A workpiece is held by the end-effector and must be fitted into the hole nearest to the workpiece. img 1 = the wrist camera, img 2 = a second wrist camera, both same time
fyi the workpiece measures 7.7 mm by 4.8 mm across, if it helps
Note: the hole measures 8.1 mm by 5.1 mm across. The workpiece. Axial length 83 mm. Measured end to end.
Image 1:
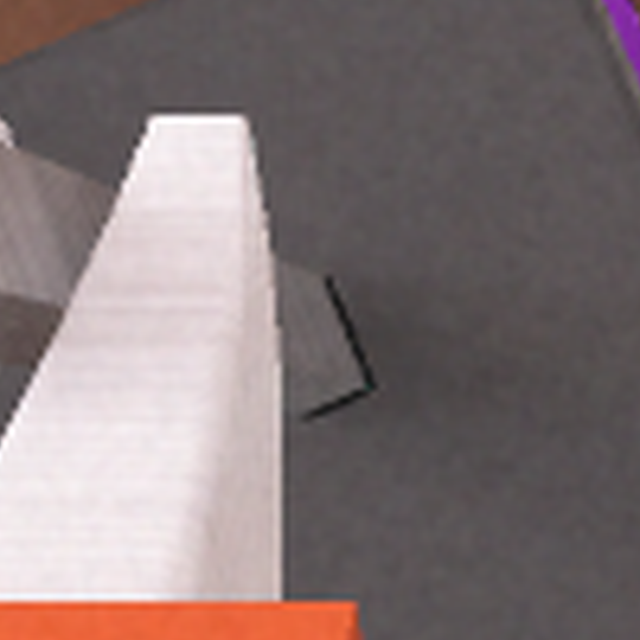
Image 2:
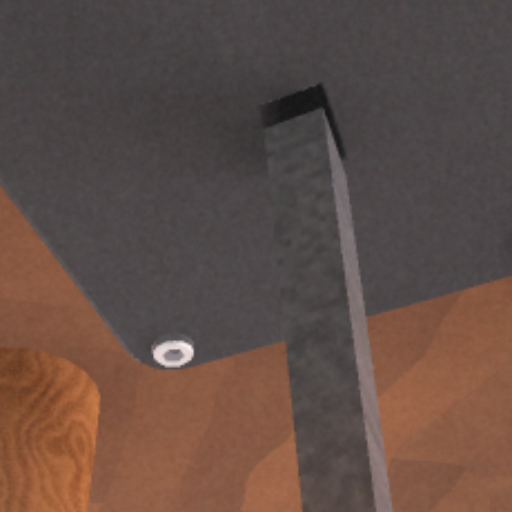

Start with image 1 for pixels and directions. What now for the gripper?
It's lined up and straight, so push it straight in.

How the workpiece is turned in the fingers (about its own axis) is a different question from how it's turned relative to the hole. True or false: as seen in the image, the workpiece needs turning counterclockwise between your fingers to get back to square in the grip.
False

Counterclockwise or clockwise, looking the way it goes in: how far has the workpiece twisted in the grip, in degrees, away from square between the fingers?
counterclockwise, 24 degrees
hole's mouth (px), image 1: [317, 349]
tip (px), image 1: [310, 346]
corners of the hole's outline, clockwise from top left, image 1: [259, 310], [330, 278], [376, 389], [304, 422]
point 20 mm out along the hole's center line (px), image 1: [252, 330]
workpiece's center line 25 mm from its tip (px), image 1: [224, 320]
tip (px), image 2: [306, 153]
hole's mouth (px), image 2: [303, 134]
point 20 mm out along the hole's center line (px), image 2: [327, 332]
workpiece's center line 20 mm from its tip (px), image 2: [330, 356]
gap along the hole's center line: 2.0 mm
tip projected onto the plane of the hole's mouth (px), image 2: [304, 134]
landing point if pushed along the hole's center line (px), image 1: [316, 348]
